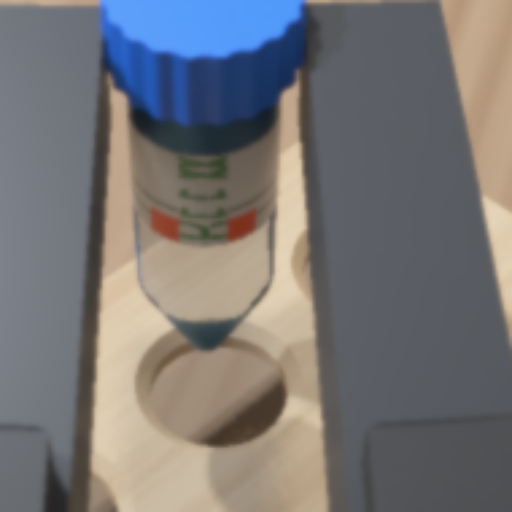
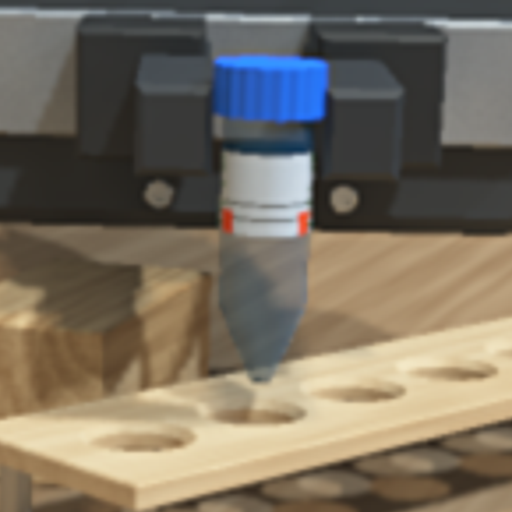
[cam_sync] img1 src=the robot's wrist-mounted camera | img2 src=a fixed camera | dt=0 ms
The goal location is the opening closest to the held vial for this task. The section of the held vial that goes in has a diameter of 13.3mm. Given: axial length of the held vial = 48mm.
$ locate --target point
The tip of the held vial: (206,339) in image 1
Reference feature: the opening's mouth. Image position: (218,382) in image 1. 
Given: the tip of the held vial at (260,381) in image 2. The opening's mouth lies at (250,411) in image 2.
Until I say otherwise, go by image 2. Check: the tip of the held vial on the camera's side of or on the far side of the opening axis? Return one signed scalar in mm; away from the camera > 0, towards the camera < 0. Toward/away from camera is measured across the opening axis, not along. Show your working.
Image 2: leading end at (260,381), opening at (250,411)
Image 1: leading end at (206,339), opening at (218,382)
Let g be the gap along the axis, d the offset away from image 2's camera, and s the offset to the right in image 2
s ≈ 1.3 mm
In image 2 it looks 4.7 mm out along the axis: 0.97 g + 0.25 d = 4.7
In image 1 it looks 4.6 mm out along the axis: 0.56 g - 0.83 d + 0.02 s = 4.6
Solving: g = 5.3 mm, d = -1.9 mm
Final answer: -1.9
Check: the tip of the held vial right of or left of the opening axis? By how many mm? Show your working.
Leading end at (260,381), opening at (250,411)
Gap along the axis ≈ 5.3 mm
Pushed straight in, it lands at (258,414)
Its miss has a component of 8.5 px right
Scale that way ≈ 6.45 px/mm
Offset = 8.5 / 6.45 = 1.3 mm
Final answer: right, 1.3 mm
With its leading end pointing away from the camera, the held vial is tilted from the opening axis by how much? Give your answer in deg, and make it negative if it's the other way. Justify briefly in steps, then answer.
If it were straight, the held vial would be seen about 76° from end-on
It's seen about 76° from end-on
Its top leans 76 - 76 = 0°
Final answer: 0
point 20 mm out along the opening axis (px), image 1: (218,266)
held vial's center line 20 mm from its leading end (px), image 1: (205,215)
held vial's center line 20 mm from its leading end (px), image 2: (264,251)
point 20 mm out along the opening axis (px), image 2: (254,284)
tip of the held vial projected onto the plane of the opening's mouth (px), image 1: (206,368)
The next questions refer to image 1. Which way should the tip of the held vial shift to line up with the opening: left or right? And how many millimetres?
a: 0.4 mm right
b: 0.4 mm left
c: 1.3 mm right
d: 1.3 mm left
c
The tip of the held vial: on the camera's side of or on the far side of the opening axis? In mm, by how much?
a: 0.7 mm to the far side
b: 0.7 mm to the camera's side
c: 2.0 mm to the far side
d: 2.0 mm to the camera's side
c
